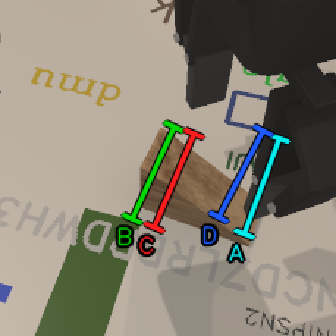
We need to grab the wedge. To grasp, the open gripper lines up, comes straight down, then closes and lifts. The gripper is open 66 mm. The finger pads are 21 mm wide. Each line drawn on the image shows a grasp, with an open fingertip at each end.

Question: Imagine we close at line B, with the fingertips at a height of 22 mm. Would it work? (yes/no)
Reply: yes
